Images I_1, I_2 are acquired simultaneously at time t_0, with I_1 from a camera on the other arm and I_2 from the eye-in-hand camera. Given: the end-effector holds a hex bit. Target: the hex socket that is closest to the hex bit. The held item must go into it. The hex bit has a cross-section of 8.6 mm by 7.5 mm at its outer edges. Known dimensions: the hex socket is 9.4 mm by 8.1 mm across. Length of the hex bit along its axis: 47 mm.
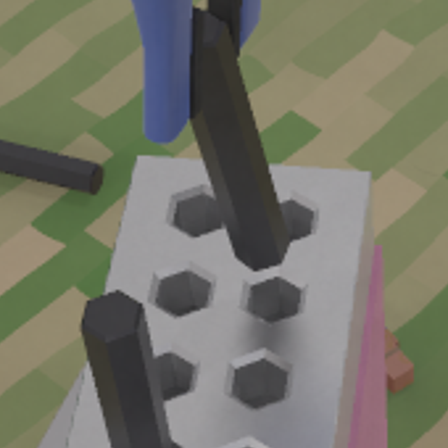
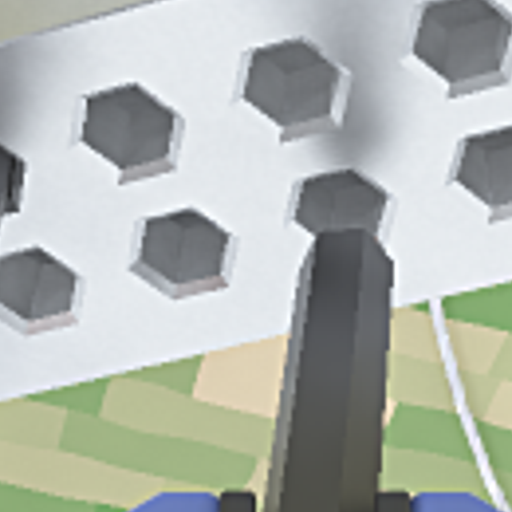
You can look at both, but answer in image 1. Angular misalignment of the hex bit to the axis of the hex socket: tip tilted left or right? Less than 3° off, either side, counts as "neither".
right
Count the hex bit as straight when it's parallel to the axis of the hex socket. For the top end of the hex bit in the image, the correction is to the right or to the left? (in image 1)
right
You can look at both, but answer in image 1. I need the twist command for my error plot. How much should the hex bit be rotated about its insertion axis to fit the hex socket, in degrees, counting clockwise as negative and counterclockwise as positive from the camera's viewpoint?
10.1°
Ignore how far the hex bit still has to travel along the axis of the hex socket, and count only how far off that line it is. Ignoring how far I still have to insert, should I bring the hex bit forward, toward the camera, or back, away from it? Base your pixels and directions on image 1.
I should bring it forward.
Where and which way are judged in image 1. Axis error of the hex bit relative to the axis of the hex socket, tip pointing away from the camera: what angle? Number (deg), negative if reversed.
-1.9
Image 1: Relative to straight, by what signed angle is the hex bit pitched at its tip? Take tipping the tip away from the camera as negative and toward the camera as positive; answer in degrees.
+1.9°
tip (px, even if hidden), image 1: (263, 252)
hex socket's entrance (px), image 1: (273, 295)
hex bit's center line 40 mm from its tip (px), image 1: (205, 65)
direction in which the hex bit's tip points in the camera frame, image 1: [0.11, 0.60, 0.79]
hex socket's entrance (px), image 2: (340, 215)
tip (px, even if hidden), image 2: (346, 263)
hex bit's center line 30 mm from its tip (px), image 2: (325, 462)
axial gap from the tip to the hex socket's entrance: 9.3 mm
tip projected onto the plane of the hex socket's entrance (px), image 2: (348, 203)
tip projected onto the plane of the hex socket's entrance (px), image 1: (267, 289)
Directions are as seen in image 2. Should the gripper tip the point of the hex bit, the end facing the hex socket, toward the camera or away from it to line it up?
Toward the camera
